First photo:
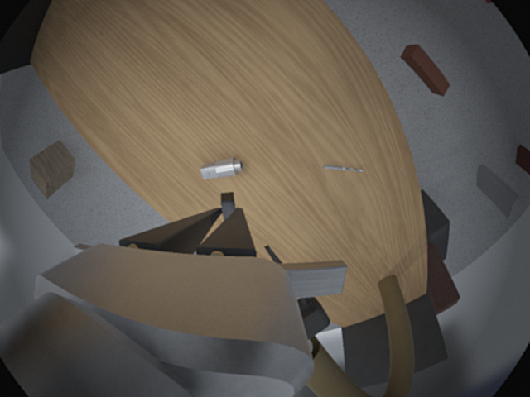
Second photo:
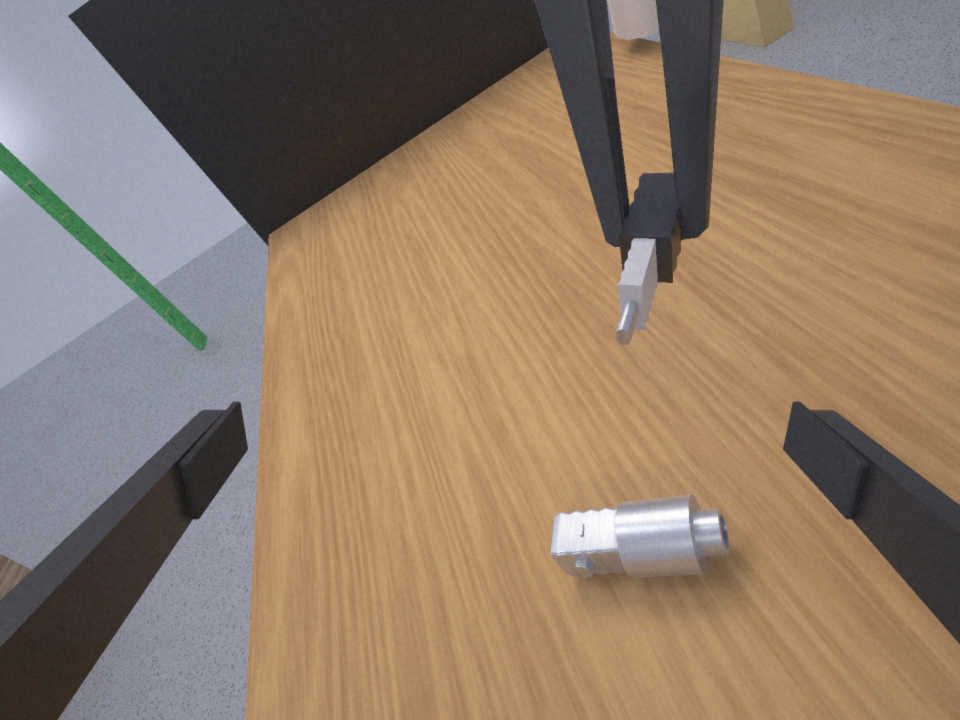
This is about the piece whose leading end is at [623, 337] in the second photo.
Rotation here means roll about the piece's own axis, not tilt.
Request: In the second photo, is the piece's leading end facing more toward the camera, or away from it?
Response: toward
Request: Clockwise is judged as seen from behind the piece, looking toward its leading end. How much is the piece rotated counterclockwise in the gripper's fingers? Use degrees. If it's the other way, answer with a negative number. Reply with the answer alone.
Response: 10
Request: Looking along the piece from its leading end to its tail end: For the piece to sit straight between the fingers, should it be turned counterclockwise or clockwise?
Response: counterclockwise
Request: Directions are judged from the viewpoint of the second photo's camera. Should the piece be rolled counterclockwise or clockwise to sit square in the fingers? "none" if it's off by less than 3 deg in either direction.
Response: counterclockwise
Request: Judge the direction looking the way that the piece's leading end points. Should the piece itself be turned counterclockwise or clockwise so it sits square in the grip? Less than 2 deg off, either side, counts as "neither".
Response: clockwise
